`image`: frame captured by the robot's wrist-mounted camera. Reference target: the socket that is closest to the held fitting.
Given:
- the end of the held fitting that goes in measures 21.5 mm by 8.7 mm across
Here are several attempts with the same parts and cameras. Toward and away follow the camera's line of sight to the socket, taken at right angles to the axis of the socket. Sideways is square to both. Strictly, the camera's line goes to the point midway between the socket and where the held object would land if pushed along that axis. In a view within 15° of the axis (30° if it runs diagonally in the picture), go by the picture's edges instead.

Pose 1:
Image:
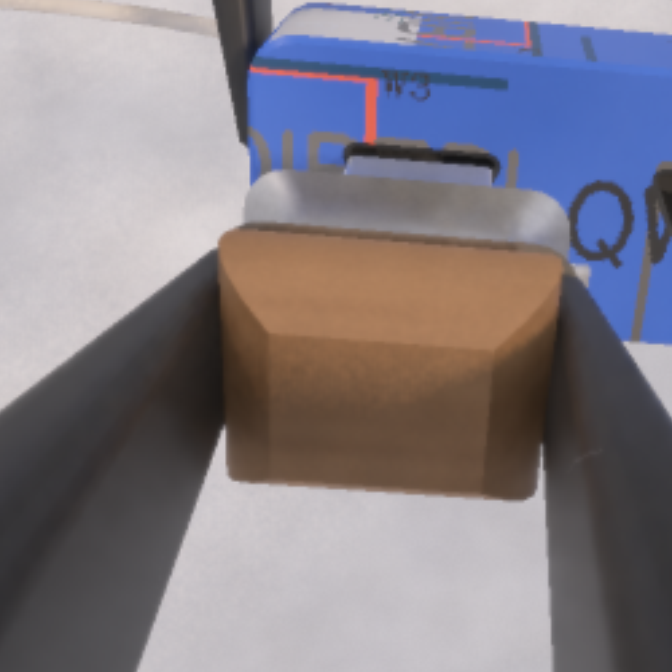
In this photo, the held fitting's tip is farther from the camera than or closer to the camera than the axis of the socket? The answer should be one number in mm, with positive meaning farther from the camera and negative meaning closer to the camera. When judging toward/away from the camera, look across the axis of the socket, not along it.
-0.1
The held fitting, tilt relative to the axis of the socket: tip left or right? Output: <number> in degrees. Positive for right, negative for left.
0
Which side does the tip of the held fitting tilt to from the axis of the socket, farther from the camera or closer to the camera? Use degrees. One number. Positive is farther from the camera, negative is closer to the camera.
0
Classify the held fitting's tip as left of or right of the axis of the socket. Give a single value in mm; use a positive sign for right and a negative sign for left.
0.0
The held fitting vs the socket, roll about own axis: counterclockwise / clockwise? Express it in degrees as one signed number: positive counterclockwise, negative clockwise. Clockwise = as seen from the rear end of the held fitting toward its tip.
0
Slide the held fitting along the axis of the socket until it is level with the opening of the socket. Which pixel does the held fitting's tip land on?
[420, 183]

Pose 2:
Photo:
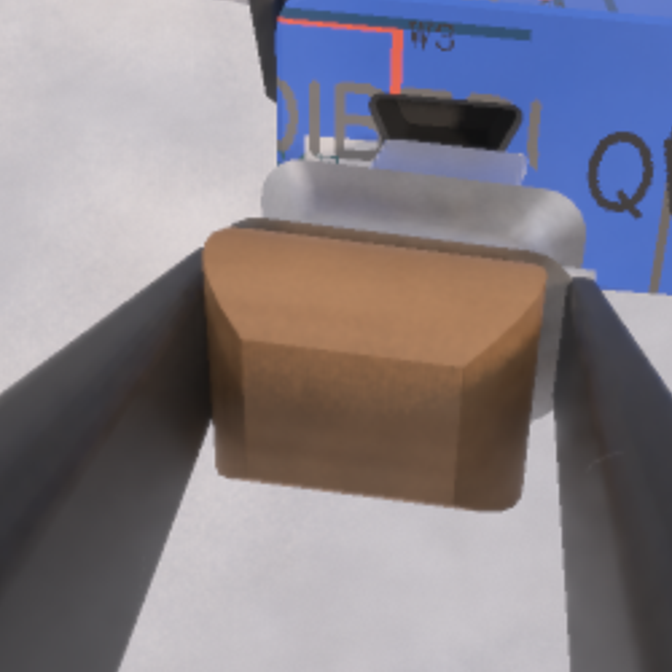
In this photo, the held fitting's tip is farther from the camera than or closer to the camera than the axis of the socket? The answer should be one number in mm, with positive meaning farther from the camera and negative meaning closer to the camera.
+2.7
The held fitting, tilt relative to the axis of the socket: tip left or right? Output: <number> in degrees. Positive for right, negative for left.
+6
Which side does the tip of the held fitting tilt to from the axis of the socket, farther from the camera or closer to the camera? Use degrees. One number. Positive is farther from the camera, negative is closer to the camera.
-3
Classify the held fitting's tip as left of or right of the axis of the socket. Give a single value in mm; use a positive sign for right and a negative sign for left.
+2.4
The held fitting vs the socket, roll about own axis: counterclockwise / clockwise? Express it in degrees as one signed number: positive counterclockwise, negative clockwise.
0
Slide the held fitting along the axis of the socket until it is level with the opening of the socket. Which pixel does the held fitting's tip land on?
[457, 153]

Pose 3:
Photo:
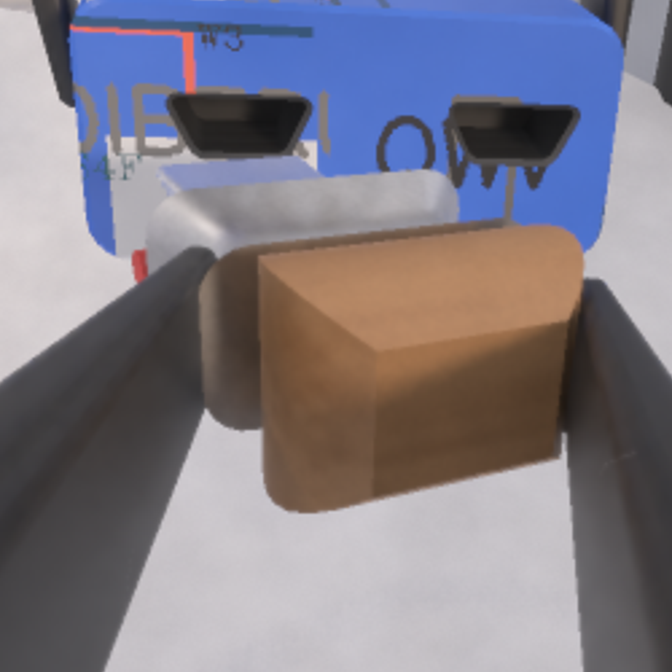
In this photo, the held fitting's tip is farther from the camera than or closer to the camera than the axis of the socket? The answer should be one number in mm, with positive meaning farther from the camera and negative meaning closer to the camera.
-0.3
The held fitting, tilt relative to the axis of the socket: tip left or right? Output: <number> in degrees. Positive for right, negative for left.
-18
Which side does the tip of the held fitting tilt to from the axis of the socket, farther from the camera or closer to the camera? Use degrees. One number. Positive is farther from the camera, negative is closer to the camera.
-1
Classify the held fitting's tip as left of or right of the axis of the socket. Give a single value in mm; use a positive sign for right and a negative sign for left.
-2.6
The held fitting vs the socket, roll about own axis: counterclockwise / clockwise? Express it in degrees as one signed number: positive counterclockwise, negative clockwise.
0
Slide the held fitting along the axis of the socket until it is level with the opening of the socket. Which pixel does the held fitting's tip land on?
[225, 126]

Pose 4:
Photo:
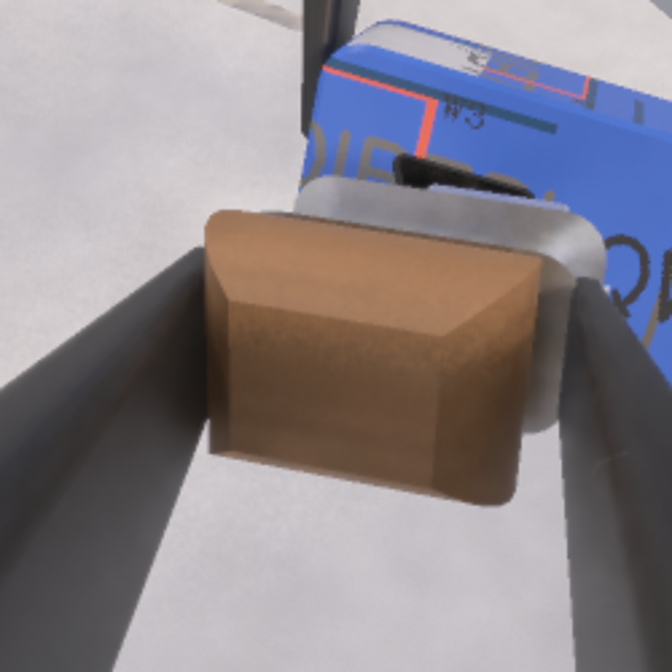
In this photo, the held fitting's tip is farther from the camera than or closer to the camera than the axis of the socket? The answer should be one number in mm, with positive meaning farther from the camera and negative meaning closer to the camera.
-4.2
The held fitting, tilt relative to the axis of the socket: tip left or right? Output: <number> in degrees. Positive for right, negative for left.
+8
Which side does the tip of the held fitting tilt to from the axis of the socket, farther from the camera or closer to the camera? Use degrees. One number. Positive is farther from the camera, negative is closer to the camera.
0
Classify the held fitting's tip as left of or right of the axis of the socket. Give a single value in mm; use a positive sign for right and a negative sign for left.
+6.6
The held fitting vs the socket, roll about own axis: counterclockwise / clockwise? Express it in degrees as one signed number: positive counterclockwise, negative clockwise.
+10
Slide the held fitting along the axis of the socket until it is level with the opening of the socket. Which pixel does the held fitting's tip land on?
[506, 197]
